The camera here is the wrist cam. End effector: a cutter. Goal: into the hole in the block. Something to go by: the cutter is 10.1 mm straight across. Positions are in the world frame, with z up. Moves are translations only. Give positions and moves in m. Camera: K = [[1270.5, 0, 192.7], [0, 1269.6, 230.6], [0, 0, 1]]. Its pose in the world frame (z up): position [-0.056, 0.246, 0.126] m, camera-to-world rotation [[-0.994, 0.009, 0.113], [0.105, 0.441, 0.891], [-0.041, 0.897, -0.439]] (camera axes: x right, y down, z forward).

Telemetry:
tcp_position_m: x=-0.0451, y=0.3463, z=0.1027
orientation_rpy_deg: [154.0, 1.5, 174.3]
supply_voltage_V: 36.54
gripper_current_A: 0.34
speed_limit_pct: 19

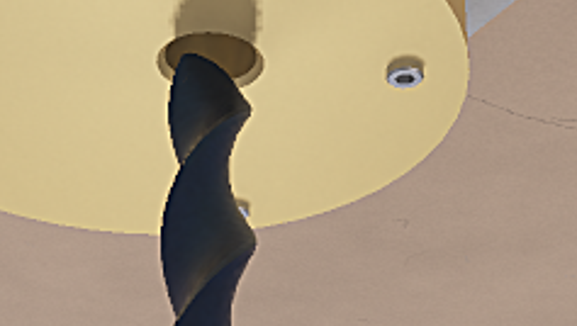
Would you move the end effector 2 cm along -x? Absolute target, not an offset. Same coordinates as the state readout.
x=-0.0651, y=0.3463, z=0.1027
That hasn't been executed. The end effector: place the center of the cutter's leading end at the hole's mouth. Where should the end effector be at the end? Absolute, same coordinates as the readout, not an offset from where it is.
x=-0.0451, y=0.3452, z=0.1009
